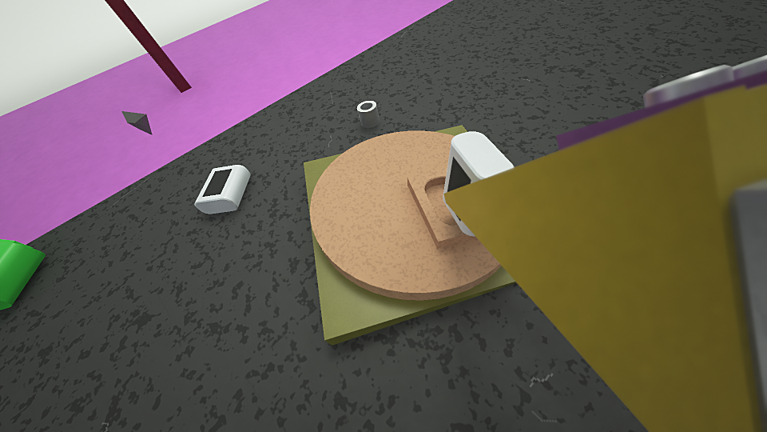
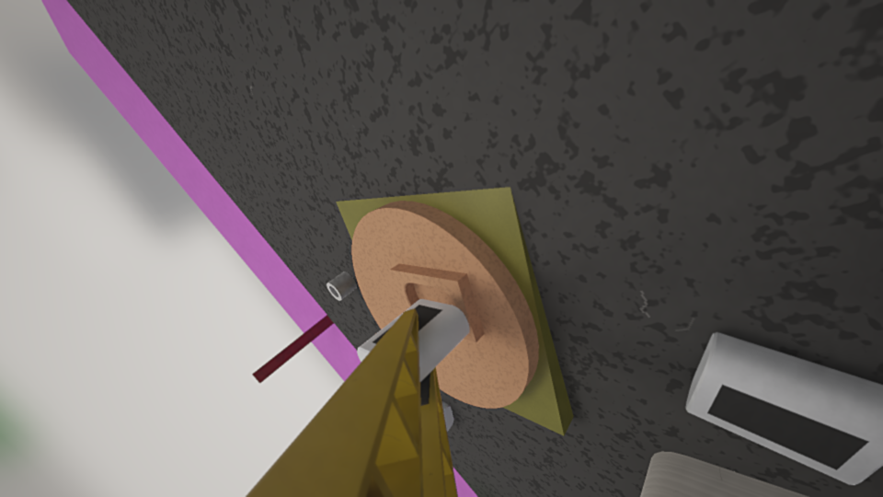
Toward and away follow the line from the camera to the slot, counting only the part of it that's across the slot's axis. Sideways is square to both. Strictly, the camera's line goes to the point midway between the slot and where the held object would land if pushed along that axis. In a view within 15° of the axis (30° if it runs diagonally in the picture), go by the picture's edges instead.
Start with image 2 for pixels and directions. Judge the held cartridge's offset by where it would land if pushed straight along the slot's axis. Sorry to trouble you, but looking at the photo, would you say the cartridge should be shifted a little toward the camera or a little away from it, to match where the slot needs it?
away
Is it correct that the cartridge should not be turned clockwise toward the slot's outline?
No
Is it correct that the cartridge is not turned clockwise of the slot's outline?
Yes
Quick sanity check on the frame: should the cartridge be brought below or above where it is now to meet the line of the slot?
Above
